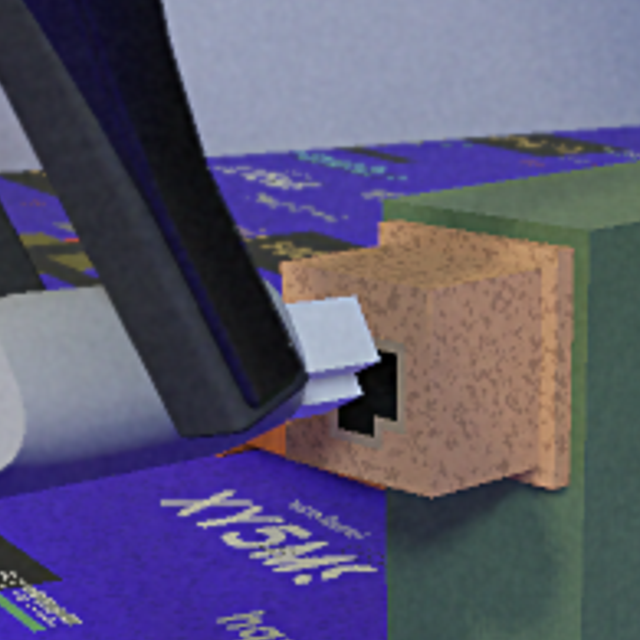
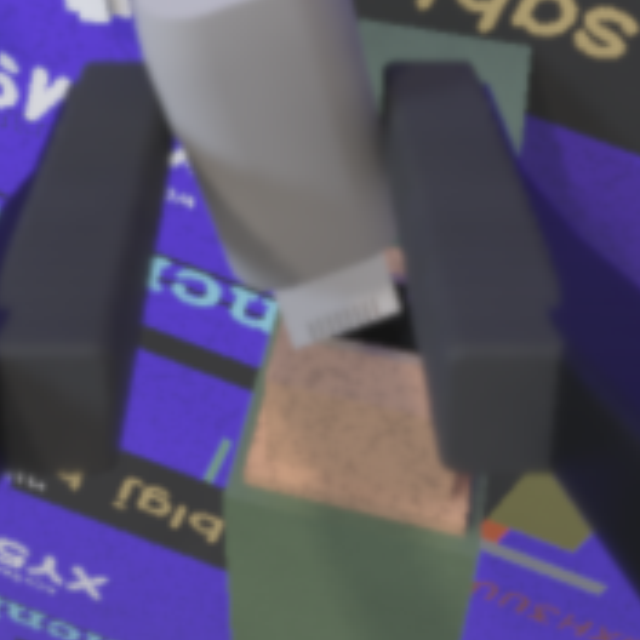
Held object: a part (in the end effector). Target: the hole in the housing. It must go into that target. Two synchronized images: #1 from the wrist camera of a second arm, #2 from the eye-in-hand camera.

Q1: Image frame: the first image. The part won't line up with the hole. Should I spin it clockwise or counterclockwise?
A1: Spin it 29° clockwise.

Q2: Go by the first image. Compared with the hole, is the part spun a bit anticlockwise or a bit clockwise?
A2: anticlockwise

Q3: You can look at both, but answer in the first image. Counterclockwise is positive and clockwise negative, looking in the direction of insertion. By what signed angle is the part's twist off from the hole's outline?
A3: +29°

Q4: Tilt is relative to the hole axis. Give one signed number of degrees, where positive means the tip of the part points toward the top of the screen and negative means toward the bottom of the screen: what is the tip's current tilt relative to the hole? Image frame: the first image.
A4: -2

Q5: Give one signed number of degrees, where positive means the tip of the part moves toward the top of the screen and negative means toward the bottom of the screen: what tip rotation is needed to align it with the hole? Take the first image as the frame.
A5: 2

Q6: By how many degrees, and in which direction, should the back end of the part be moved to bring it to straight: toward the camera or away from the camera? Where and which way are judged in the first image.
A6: 13°, away from the camera

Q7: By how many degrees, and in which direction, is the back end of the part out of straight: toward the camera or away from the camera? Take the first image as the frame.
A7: 13°, toward the camera

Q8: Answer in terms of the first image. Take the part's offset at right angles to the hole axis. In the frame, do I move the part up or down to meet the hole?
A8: down

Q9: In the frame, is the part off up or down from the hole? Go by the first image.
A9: up

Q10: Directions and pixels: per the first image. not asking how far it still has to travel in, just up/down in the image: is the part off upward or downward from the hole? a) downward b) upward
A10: b

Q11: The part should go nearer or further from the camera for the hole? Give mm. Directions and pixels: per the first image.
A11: Further, 5 mm.
